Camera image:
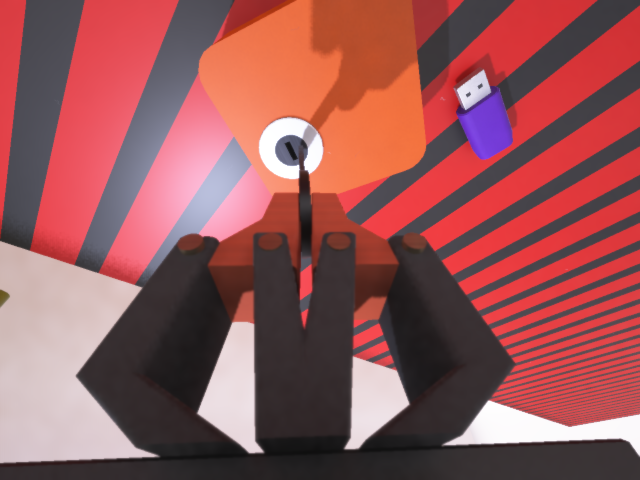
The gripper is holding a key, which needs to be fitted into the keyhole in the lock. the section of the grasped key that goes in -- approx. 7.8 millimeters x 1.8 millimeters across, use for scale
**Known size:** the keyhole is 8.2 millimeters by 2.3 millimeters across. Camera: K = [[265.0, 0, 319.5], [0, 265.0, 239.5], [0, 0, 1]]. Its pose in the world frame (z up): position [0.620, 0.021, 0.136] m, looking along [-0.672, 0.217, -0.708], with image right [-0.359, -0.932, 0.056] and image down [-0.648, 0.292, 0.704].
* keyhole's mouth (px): (291, 151)
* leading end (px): (300, 151)
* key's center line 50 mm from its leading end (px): (306, 237)
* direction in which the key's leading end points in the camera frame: [-0.08, -0.70, 0.70]
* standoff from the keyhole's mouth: 2.2 mm
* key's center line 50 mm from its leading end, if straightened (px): (301, 237)
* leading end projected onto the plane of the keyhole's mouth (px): (300, 148)

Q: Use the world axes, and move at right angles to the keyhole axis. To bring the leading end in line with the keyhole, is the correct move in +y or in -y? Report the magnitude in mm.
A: +y, 3.9 mm

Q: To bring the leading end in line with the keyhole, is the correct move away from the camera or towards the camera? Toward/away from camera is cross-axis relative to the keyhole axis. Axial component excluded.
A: away

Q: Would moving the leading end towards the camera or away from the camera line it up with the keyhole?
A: away

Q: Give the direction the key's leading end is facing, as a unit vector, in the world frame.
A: [0.01, 0.02, -1.00]

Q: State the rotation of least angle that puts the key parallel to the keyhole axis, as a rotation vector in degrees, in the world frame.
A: [-1, 1, 0]

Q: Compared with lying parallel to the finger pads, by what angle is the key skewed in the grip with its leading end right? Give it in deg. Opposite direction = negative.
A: -3

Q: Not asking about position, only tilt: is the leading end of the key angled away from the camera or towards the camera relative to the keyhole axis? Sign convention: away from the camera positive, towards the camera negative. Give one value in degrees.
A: 0

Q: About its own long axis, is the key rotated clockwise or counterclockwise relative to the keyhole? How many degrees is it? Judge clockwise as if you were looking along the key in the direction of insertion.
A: clockwise, 23°

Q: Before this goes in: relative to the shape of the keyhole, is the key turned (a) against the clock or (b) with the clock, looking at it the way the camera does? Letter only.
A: b
